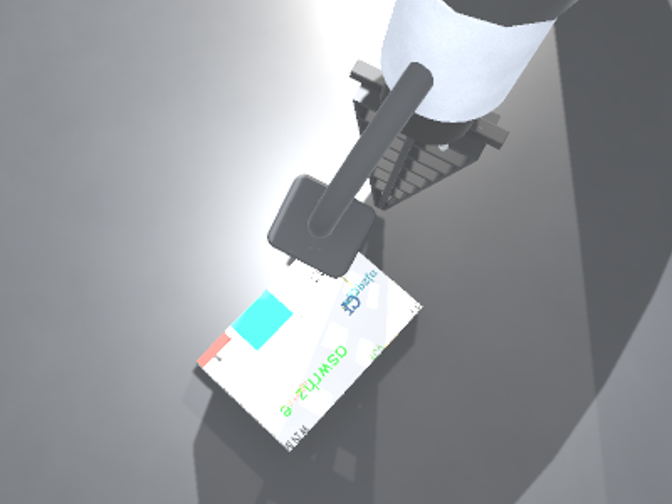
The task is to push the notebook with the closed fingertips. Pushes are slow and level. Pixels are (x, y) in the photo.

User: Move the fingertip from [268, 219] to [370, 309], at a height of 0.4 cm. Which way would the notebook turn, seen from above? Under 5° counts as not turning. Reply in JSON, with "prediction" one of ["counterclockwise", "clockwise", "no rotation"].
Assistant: {"prediction": "clockwise"}
